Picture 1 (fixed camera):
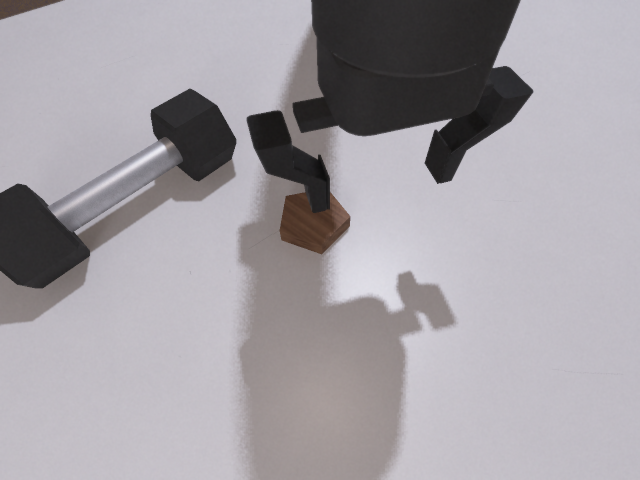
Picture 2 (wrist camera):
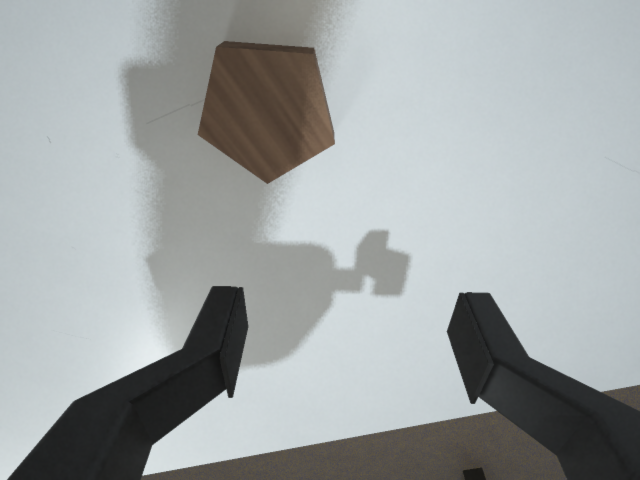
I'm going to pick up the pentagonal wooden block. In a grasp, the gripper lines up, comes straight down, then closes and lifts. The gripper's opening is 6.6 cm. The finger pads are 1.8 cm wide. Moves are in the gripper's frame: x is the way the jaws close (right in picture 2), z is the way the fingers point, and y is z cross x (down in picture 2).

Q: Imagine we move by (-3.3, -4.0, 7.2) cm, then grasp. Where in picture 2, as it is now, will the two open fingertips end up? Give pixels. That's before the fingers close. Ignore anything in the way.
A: (187, 109) and (347, 113)

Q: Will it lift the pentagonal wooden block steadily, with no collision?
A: Yes.

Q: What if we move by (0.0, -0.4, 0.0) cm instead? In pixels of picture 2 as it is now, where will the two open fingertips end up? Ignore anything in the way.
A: (244, 298) and (455, 303)

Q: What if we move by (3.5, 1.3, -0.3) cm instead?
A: (352, 343) and (550, 348)

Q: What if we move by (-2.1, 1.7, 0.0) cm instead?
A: (189, 340) and (379, 345)

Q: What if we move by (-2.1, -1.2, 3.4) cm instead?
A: (201, 216) and (378, 221)

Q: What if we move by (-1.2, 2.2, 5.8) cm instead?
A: (246, 251) and (384, 255)

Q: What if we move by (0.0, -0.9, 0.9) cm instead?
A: (248, 267) and (450, 272)

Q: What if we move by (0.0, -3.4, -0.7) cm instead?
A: (228, 231) and (491, 238)
